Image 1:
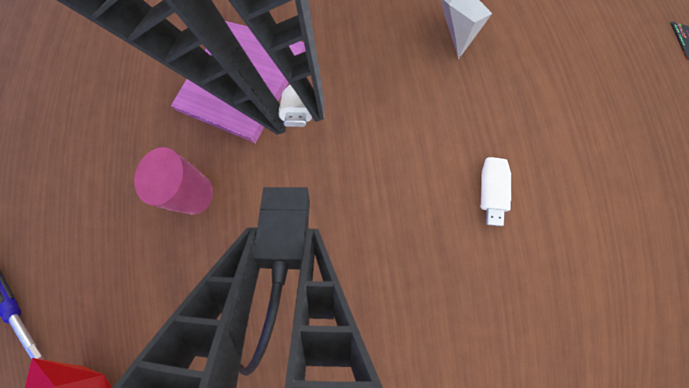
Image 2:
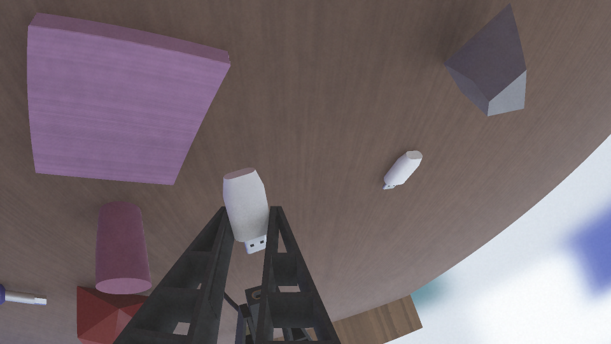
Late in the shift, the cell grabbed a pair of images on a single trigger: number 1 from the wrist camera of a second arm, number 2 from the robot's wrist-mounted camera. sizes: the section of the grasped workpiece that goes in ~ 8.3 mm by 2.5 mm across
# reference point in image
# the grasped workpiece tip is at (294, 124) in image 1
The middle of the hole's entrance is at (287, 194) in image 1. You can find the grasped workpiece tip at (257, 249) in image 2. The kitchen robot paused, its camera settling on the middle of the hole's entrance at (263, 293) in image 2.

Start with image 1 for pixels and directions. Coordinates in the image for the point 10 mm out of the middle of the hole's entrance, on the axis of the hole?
(289, 169)
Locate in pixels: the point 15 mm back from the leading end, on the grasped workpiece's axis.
(297, 104)
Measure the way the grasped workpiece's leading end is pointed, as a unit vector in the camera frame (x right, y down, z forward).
[0.05, 0.67, -0.74]
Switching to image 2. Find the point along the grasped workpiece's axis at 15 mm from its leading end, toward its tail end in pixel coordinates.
(248, 213)
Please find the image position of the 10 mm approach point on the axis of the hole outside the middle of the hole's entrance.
(261, 280)
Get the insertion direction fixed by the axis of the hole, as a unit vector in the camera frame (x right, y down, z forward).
[-0.04, 0.79, 0.61]
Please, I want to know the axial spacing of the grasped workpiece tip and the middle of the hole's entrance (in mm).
30
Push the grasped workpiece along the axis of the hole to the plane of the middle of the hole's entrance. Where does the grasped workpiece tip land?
(263, 293)
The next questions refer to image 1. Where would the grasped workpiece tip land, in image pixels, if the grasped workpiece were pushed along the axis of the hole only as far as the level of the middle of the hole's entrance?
(286, 193)
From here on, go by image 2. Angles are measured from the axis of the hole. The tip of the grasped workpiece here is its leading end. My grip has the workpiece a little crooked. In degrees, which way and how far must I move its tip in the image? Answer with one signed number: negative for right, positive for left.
7°
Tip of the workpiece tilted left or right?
Right
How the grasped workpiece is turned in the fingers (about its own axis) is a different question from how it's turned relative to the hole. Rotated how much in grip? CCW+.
+26°
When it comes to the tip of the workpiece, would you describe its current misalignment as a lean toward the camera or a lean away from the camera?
Toward
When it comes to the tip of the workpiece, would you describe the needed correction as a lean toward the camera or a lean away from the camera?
Away
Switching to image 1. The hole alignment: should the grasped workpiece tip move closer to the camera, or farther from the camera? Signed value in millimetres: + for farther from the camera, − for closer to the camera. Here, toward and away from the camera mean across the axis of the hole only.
0
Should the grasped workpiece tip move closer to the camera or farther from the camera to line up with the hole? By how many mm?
0 mm
